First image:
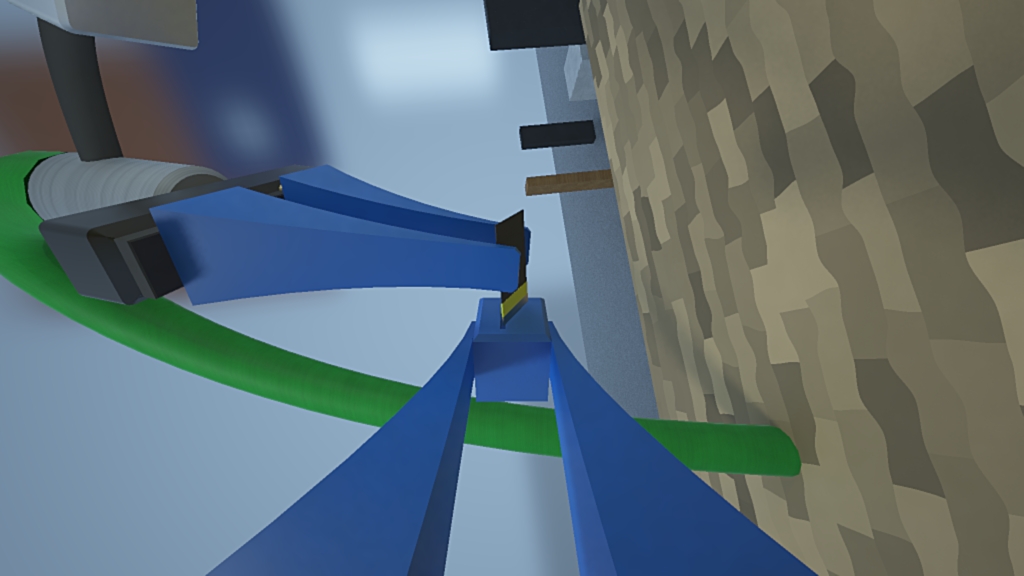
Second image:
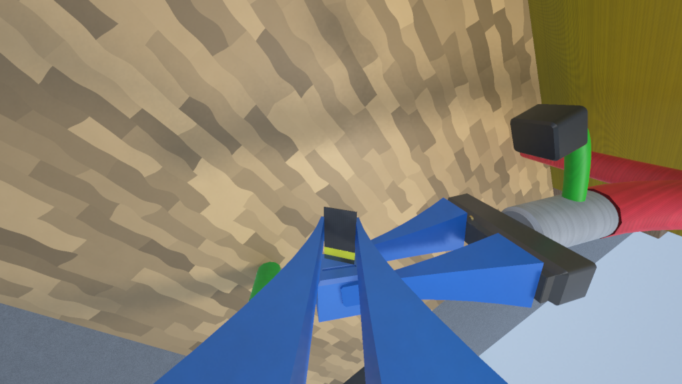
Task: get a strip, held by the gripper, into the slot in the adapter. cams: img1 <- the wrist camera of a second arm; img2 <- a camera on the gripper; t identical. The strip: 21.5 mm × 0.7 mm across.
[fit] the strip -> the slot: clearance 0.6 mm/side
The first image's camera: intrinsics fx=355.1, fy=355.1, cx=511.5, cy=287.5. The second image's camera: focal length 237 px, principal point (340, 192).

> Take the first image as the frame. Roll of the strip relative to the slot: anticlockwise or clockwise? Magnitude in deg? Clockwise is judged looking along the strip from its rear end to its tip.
clockwise, 29°
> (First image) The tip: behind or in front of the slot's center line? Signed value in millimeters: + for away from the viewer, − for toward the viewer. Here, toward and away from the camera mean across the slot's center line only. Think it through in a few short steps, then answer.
The first image: tip at (516, 312), slot at (503, 313)
The second image: tip at (339, 261), slot at (339, 267)
Let g be the gap along the axis, d the offset away from the first image's camera, and s the offset to the right in the first image
s ≈ 5.3 mm
In the first image it looks 0.3 mm out along the axis: 0.85 g + 0.52 d - 0.01 s = 0.3
In the second image it looks -0.2 mm across the axis (right is positive): -0.98 d - 0.22 s = -0.2
Solving: g = 1.0 mm, d = -1.0 mm
So: -1.0
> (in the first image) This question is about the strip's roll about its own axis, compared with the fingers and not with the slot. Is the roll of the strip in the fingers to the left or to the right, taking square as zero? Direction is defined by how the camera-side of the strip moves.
left
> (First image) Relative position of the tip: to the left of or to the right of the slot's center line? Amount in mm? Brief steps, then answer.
Tip at (516, 312), slot at (503, 313)
Gap along the axis ≈ 1.0 mm
Pushed straight in, it lands at (516, 314)
Its miss has a component of 12.5 px to the right
Scale that way ≈ 2.36 px/mm
Offset = 12.5 / 2.36 = 5.3 mm
So: right, 5.3 mm
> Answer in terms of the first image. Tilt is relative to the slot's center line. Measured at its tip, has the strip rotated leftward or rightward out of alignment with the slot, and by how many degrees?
Rightward, 3°
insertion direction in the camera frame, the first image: [0.00, 0.89, 0.46]
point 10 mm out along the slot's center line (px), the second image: (339, 255)
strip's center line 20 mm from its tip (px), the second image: (339, 237)
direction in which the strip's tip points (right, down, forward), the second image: [-0.02, 0.90, 0.43]
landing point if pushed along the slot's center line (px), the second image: (339, 262)
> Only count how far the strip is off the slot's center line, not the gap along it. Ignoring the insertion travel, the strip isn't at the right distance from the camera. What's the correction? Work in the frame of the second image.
Bring it closer to the camera.
